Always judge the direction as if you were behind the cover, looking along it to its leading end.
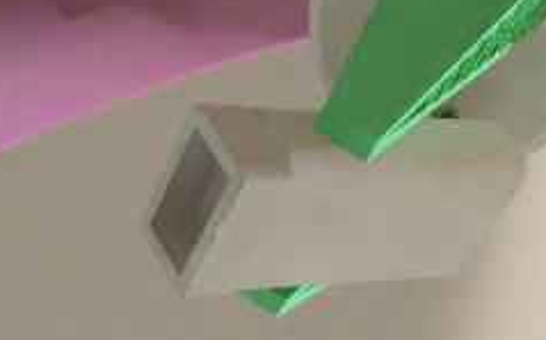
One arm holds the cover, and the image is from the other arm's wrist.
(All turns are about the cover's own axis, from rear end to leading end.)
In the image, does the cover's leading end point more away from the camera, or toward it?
toward
